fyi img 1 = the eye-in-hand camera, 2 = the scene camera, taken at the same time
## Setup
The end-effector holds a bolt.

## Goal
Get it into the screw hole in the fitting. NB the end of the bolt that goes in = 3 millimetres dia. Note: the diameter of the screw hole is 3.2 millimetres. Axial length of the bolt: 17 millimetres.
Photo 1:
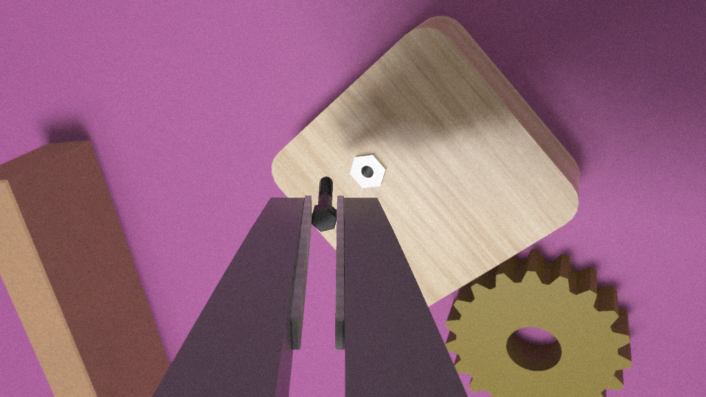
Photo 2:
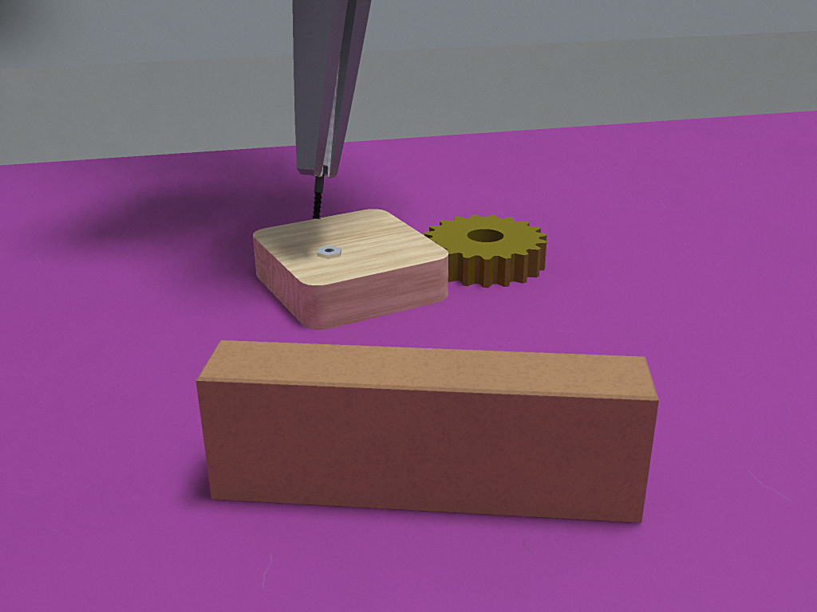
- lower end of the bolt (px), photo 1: x=326, y=182
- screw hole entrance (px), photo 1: x=367, y=171
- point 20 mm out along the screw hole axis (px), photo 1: x=337, y=208
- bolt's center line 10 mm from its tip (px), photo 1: x=325, y=203
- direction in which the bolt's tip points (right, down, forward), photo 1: [-0.02, -0.44, 0.90]
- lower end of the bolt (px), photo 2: x=316, y=218
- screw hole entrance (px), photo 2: x=329, y=250
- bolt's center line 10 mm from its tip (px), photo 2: x=318, y=188
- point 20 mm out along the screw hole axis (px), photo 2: x=326, y=193
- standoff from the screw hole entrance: 12.9 mm
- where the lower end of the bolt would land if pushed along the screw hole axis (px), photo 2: x=318, y=255
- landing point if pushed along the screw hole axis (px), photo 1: x=346, y=161

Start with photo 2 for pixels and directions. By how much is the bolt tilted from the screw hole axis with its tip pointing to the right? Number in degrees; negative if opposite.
-8

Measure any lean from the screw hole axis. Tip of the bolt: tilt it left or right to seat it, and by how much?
Right by 8°

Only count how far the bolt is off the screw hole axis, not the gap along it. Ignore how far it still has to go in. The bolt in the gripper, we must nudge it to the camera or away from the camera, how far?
Away from the camera, 4.0 mm.

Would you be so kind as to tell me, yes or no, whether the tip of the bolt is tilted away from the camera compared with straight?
No

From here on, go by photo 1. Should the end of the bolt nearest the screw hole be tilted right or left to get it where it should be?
right

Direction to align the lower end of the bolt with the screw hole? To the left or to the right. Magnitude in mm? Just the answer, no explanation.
5.1 mm right

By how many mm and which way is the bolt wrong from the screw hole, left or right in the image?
5.1 mm left
